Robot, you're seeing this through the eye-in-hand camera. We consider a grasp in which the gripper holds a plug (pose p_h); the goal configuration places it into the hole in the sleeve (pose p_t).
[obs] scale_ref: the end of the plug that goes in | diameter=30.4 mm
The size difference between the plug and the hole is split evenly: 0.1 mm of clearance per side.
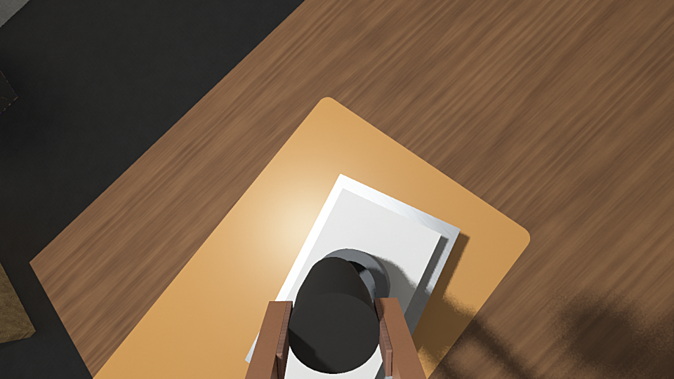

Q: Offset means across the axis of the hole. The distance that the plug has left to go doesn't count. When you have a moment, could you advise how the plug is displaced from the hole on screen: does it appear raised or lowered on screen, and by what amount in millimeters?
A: Raised, 6 mm
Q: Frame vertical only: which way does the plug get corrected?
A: Toward the bottom
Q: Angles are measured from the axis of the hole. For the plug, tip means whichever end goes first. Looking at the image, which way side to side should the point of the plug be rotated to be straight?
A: Right
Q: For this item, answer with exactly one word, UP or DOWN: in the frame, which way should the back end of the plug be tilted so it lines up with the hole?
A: UP
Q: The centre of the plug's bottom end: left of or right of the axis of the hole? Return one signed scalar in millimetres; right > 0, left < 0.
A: -2
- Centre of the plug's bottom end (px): (332, 280)
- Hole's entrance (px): (347, 289)
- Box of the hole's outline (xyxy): [320, 260, 375, 318]
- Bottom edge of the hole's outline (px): (347, 318)
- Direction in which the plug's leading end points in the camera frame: [-0.02, -0.23, 0.97]
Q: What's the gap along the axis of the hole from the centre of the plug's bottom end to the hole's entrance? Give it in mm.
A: Unclear from nearly end-on: about 25 to 45 mm. A side view would help.
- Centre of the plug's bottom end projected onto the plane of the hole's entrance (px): (344, 277)
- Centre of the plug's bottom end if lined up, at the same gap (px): (336, 294)
